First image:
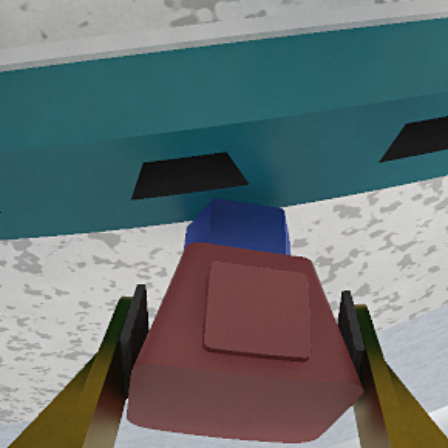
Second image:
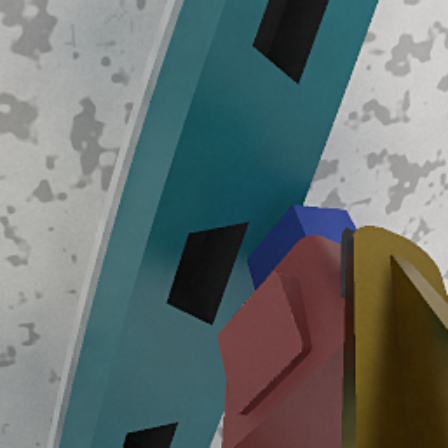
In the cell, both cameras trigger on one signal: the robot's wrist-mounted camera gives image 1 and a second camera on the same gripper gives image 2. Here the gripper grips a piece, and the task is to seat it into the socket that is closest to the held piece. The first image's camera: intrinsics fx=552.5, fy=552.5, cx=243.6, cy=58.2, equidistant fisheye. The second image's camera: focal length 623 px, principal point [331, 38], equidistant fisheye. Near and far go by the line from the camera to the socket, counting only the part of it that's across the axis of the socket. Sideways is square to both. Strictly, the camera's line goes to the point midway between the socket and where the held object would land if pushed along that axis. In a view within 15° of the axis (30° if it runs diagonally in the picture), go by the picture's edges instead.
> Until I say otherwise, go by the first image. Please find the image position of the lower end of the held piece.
[243, 217]
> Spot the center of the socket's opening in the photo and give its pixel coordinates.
[187, 175]
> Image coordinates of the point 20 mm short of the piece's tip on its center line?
[241, 293]
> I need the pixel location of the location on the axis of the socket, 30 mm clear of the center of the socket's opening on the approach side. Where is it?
[206, 309]
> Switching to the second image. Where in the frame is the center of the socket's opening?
[204, 272]
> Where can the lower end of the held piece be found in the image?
[289, 240]
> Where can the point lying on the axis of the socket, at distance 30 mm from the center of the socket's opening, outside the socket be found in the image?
[260, 368]
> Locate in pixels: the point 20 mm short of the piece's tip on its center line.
[316, 309]
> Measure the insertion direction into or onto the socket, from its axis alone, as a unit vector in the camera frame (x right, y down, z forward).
[-0.46, -0.20, 0.87]
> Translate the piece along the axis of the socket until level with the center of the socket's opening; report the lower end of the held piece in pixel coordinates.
[284, 235]
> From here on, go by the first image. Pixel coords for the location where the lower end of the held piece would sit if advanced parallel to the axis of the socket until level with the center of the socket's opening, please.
[242, 209]
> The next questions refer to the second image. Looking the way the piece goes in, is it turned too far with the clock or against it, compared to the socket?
With it
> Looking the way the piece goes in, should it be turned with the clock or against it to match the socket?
Against it
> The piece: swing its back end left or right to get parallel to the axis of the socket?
Right
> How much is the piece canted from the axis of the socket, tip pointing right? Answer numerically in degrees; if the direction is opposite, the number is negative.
13
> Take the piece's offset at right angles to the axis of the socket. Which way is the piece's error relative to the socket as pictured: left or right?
Right
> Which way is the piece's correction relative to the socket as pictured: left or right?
Left
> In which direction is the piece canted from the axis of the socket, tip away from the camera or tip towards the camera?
Towards
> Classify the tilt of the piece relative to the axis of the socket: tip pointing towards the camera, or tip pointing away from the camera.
Towards
